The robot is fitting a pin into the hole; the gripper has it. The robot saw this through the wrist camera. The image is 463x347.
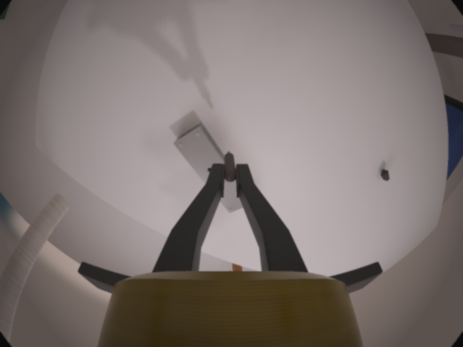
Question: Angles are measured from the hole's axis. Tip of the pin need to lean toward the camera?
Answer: Yes
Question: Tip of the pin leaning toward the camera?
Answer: No
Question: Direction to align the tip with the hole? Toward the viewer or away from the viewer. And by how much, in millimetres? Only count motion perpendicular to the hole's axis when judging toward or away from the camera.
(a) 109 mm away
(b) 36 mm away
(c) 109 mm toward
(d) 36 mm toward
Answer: b
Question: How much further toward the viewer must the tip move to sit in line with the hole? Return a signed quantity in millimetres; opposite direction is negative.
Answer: -36
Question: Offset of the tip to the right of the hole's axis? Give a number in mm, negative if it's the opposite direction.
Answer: +16
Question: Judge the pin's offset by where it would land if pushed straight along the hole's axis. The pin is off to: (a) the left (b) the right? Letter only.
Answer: b
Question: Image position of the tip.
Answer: (228, 151)
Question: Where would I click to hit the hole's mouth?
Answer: (209, 170)
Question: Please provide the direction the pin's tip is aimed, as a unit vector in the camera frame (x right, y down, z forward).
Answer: [-0.04, -0.45, 0.89]
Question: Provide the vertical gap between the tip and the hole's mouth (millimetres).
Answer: 21
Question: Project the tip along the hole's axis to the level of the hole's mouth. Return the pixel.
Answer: (228, 142)
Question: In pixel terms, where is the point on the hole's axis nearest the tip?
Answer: (207, 180)
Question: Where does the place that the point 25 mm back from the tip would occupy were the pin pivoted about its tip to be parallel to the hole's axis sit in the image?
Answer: (228, 165)
